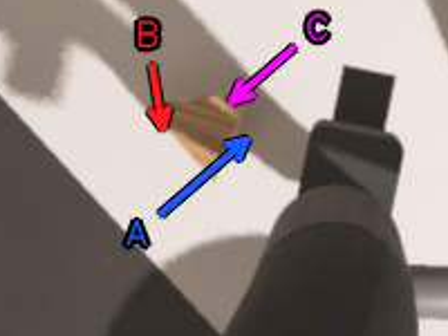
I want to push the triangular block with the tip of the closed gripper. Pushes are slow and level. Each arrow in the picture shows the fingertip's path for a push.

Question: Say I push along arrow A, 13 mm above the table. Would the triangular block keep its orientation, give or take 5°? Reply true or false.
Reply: false
